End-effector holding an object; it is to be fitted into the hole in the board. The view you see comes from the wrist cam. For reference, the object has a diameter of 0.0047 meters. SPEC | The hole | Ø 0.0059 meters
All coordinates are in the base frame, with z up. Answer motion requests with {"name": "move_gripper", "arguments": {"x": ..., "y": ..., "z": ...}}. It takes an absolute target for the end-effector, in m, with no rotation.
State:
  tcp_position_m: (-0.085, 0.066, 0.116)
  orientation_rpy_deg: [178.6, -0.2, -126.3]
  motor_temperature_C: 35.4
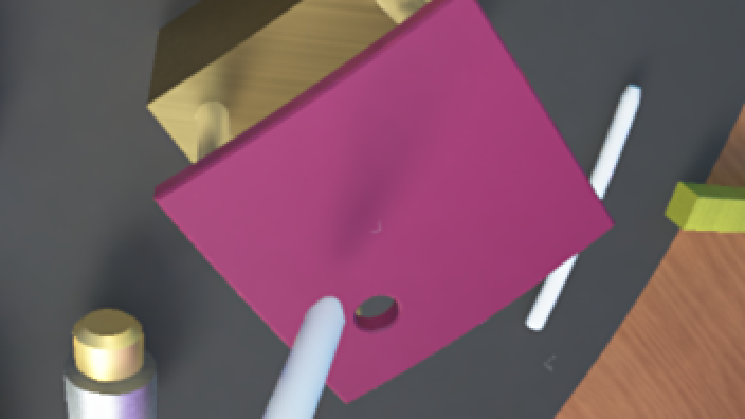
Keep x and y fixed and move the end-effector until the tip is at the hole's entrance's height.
{"name": "move_gripper", "arguments": {"x": -0.085, "y": 0.066, "z": 0.113}}
